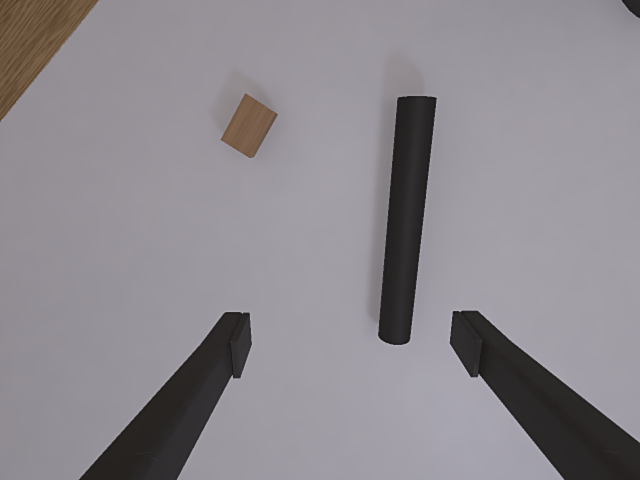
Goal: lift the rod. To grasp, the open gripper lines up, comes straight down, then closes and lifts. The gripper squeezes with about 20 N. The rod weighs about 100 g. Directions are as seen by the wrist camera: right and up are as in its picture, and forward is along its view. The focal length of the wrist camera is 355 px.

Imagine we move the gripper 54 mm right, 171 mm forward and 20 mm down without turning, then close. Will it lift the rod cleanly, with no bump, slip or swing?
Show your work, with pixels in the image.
Open fingertips: (353, 301) and (440, 300)
Their height above the table: 9 mm
Way in: clear.
The fingers overlap it by 18 mm from their tips.
Width at the pads: 27 mm
Once gripped, the pads press on it head-on.
Weight: about 100 g
Center of mass: (404, 228), 65 mm horizontally from the middle of where it's gripped
The pads can hold that.
Answer: Yes.

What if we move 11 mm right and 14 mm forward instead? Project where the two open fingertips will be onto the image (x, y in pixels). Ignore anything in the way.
(284, 319) and (465, 318)

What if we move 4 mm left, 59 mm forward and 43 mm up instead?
(264, 221) and (401, 220)

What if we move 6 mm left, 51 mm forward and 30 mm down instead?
(258, 361) and (402, 360)

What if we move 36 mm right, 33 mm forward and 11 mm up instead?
(341, 286) and (501, 285)

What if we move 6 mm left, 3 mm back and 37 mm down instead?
(233, 432) and (437, 431)

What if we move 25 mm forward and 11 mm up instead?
(262, 289) and (429, 288)

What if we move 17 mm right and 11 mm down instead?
(297, 357) and (497, 356)

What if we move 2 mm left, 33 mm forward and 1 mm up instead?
(260, 308) and (420, 307)
